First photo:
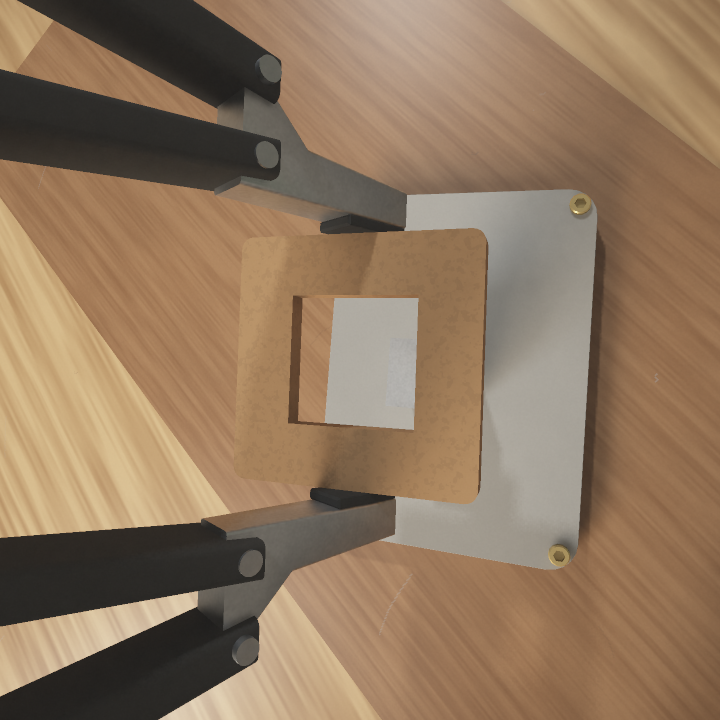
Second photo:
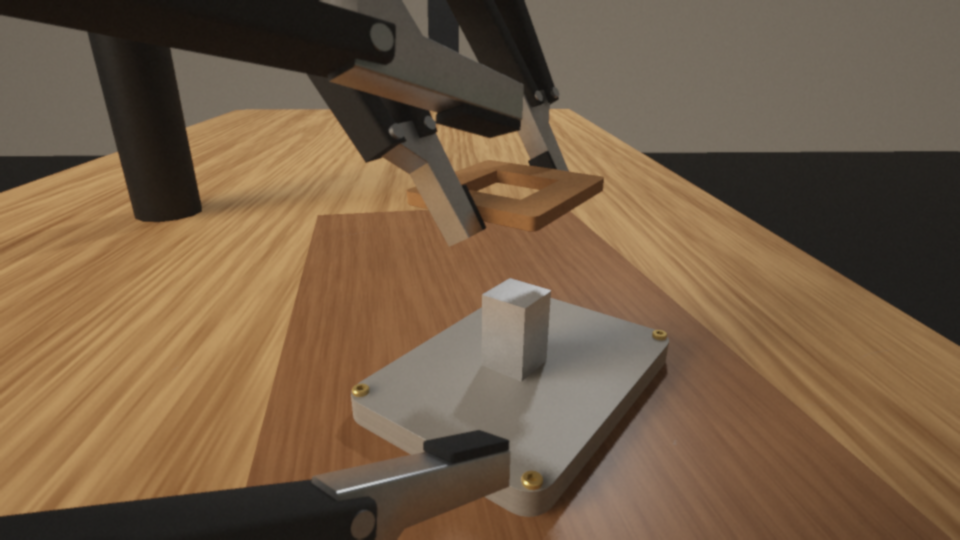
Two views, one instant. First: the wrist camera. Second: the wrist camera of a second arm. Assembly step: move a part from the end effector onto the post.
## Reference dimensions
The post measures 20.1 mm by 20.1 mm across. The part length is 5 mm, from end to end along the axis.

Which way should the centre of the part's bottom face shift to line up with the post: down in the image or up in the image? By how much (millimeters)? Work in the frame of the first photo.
1.8 mm down
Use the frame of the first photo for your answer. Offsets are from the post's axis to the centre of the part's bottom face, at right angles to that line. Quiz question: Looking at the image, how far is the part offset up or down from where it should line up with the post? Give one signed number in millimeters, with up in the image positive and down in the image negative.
+1.8 mm
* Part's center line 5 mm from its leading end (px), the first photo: [351, 361]
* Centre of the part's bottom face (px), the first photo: [358, 361]
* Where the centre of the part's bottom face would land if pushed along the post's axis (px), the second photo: [505, 287]
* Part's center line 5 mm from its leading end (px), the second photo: [507, 184]
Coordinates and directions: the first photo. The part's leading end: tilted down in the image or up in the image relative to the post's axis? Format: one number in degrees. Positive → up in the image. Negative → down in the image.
2
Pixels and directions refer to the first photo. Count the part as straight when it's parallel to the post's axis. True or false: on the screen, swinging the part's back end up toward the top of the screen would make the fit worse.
False
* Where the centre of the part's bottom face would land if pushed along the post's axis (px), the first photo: [399, 368]
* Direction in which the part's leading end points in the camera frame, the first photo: [0.31, 0.02, 0.95]
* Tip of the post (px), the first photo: [421, 374]
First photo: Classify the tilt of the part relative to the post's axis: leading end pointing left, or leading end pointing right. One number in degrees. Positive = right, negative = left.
0
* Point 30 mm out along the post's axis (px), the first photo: [395, 370]
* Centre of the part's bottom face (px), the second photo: [507, 197]
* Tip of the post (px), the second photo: [516, 292]
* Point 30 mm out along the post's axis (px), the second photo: [519, 221]
